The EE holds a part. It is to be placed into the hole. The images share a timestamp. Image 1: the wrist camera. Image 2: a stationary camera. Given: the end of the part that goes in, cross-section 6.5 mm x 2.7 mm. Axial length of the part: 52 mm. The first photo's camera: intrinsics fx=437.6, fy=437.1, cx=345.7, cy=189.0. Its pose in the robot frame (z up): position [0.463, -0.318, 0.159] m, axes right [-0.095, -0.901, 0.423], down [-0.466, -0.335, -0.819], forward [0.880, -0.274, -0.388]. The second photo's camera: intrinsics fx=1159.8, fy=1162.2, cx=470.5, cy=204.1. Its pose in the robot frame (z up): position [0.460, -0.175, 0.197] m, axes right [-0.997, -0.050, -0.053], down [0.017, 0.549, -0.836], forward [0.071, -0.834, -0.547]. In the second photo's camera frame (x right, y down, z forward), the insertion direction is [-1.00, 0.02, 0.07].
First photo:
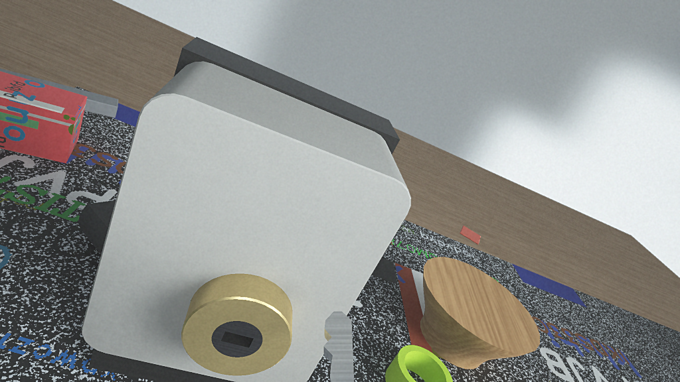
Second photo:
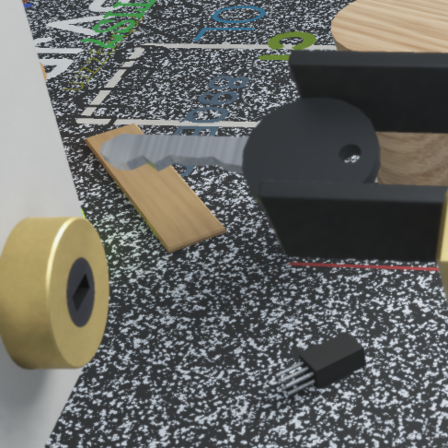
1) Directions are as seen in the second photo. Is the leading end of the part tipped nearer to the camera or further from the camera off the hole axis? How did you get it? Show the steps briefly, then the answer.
If it were straight, the part would be seen about 68° from end-on
It's seen about 65° from end-on
Its tail end leans 68 - 65 = 3° nearer to the camera, so its leading end points further from the camera
Answer: Further
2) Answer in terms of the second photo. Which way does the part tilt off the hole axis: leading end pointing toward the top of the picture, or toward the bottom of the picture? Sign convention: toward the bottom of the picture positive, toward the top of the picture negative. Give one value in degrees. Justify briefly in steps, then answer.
Leading end at [103, 151]
50 mm back along its center line: [369, 159]
If it were straight, that would be at [372, 146]
The difference has a component of 14.2 px toward the bottom of the picture
At about 5.56 px/mm, that's 14.2 / 5.56 = 2.6 mm
Its tail end leans asin(2.6 / 50) = 3° that way, so its leading end points toward the top of the picture
Answer: -3
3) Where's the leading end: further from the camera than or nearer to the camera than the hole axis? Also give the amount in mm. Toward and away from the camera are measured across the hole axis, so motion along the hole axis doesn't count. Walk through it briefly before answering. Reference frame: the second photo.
The second photo: leading end at [103, 151], hole at [80, 292]
The first photo: leading end at [337, 315], hole at [237, 339]
Let g be the gap along the axis, d the offset away from the second photo's camera, and s the offset downward in the second photo
s ≈ -25.4 mm
In the second photo it looks 3.7 mm out along the axis: 0.92 g + 0.38 d + 0.02 s = 3.7
In the first photo it looks 22.7 mm across the axis (right is positive): 0.7 d - 0.72 s = 22.7
Solving: g = 2.0 mm, d = 6.3 mm
Answer: Further, 6.3 mm
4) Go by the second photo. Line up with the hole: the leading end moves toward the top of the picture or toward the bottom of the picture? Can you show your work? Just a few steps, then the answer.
Leading end at [103, 151], hole at [80, 292]
Gap along the axis ≈ 1.9 mm
Pushed straight in, it lands at [93, 152]
Its miss has a component of 139.9 px toward the top of the picture
Scale that way ≈ 5.52 px/mm
Offset = 139.9 / 5.52 = 25.3 mm
Answer: Down
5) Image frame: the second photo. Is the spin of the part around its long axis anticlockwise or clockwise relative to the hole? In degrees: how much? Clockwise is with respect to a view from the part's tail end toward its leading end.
Anticlockwise, 25°
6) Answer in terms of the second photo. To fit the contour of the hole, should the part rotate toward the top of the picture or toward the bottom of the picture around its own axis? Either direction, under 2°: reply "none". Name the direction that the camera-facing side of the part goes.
Up
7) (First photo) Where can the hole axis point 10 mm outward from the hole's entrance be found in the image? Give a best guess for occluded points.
[231, 372]
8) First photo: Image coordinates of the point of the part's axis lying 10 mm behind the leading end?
[337, 347]
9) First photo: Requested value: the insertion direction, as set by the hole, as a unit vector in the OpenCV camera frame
[-0.09, -0.47, 0.88]
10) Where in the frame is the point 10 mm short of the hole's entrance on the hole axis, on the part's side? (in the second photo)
[135, 291]
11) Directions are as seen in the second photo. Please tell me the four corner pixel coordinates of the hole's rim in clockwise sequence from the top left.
[85, 272], [89, 287], [76, 312], [71, 297]
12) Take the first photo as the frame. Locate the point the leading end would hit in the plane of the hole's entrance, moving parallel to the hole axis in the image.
[337, 310]
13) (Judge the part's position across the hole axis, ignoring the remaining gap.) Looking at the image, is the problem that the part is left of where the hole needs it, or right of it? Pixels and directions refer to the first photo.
It's right of it.
